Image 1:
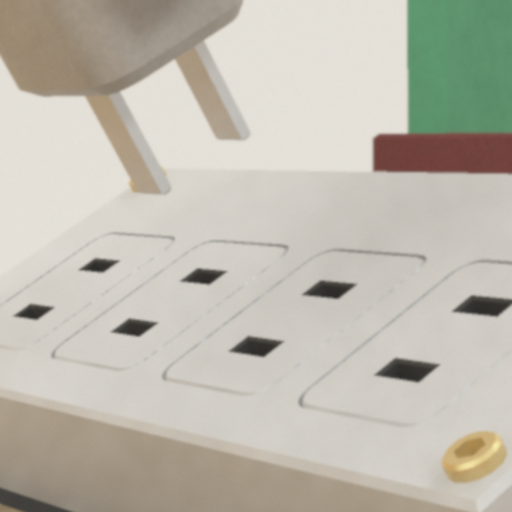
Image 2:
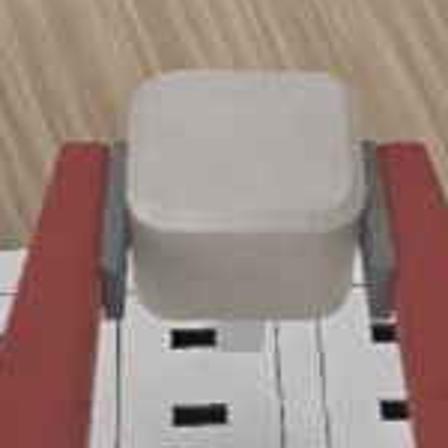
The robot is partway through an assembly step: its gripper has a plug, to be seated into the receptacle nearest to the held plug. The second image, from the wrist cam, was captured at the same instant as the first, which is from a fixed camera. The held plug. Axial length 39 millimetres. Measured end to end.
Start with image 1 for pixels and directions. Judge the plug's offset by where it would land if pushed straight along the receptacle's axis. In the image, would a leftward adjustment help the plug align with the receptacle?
No

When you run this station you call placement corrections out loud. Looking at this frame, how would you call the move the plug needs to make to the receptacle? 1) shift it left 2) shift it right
2

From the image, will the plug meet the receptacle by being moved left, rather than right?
No

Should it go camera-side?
Yes.

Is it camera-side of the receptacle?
No.

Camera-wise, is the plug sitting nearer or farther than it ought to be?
farther
